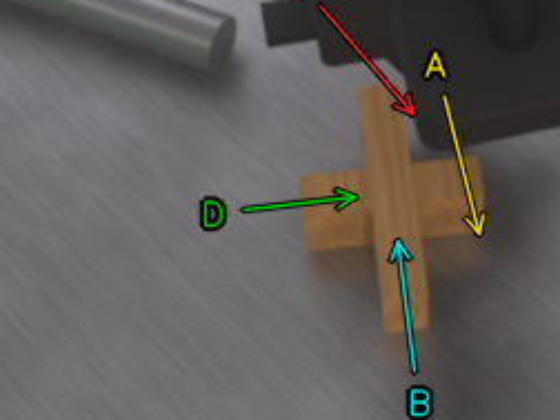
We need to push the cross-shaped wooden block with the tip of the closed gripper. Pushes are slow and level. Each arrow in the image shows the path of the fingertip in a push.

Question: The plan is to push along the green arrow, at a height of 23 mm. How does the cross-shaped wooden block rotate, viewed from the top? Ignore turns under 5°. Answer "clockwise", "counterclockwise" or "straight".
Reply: straight
